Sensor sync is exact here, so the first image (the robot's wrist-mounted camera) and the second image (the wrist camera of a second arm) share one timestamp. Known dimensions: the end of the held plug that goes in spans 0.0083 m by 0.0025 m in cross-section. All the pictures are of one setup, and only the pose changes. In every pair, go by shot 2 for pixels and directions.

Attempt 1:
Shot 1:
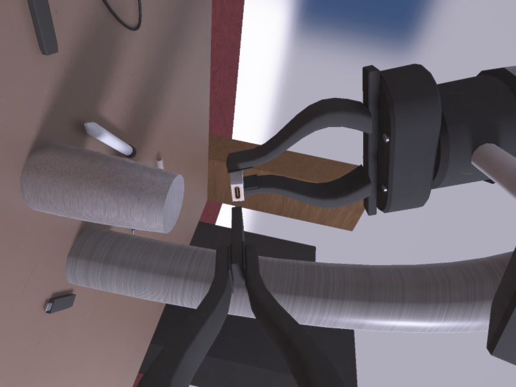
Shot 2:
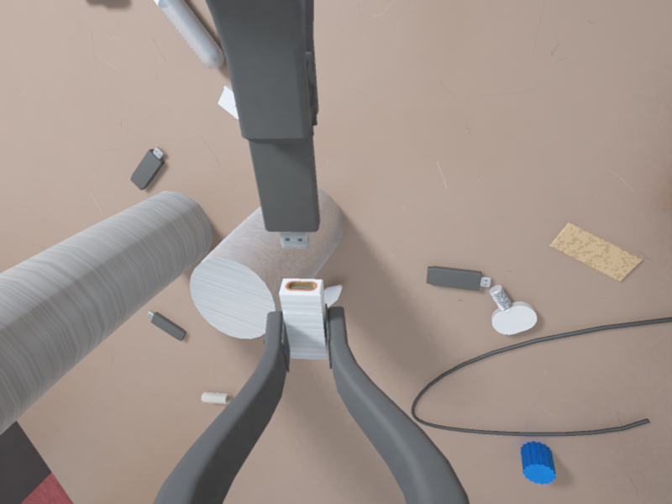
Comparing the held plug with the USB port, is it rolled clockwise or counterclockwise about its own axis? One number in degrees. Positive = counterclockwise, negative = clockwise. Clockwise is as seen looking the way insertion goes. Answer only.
0
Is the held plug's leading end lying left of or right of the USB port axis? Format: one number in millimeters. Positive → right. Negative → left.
0.0
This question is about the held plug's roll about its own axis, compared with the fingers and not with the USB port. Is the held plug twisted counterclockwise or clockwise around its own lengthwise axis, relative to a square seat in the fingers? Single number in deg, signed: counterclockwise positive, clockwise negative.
0
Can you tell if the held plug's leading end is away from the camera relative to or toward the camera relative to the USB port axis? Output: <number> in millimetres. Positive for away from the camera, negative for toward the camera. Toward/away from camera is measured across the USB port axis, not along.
0.0
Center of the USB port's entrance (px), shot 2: (301, 286)
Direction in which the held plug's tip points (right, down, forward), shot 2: [0.05, 0.78, 0.63]

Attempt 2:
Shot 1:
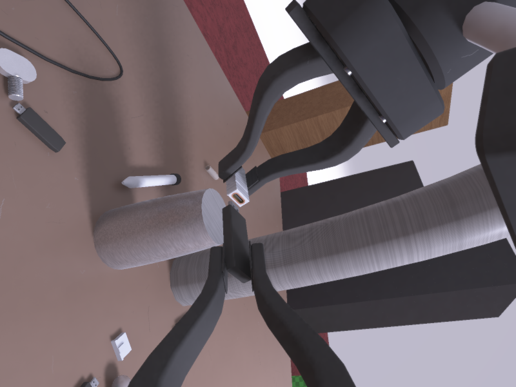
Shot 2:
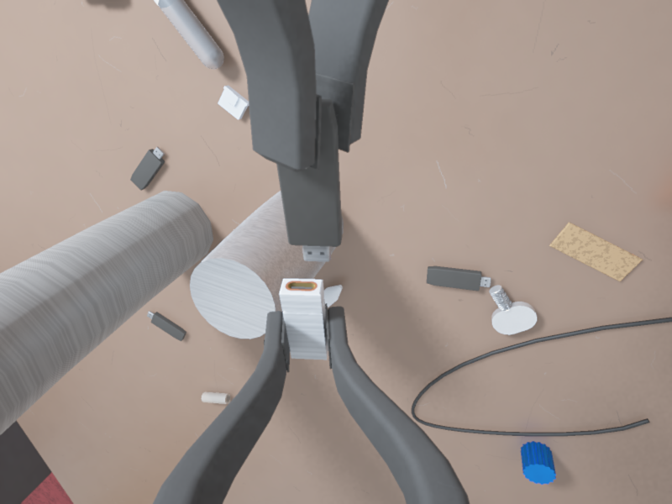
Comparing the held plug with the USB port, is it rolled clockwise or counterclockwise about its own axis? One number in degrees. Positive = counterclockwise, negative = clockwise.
-1
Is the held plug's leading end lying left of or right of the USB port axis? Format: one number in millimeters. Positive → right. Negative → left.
+5.9
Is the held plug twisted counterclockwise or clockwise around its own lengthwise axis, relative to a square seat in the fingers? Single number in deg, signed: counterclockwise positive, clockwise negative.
+30
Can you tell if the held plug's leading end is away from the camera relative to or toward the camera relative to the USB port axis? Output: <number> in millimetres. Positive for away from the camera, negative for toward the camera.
-1.3
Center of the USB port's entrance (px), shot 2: (301, 286)
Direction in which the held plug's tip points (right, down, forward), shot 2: [0.05, 0.78, 0.63]
